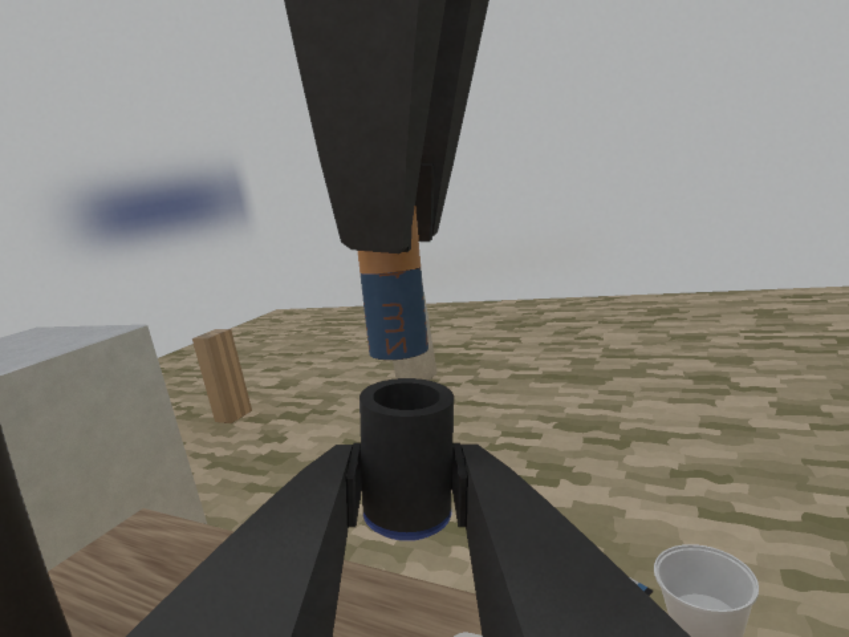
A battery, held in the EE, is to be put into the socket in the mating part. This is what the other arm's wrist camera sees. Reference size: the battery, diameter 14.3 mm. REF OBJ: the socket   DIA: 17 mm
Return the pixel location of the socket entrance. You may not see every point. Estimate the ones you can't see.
(406, 395)

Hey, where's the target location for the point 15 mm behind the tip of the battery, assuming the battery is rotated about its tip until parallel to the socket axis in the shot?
(398, 291)

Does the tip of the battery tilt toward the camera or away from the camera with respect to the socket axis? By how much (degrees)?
toward, 4 deg

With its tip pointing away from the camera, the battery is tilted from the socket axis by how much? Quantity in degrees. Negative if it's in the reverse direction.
-4

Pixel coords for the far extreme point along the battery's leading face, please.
(399, 345)

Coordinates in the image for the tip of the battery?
(399, 352)

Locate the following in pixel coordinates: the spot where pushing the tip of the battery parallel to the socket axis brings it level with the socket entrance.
(399, 401)

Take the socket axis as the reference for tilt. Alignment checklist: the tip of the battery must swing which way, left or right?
left

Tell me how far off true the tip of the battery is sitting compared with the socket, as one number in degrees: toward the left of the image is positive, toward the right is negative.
-5°

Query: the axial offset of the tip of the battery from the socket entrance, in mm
12.6 mm

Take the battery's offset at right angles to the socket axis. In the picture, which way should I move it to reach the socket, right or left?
right

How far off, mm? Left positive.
1.8 mm

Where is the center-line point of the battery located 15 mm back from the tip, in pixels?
(392, 290)

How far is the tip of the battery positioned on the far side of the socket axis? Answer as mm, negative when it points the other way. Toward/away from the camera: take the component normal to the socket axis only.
-3.3

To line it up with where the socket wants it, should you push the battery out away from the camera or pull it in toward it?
Push out

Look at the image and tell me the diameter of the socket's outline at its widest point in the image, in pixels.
67 px

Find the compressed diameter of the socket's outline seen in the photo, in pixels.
27 px

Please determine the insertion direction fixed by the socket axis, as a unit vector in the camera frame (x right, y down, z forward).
[0.00, 0.96, 0.26]
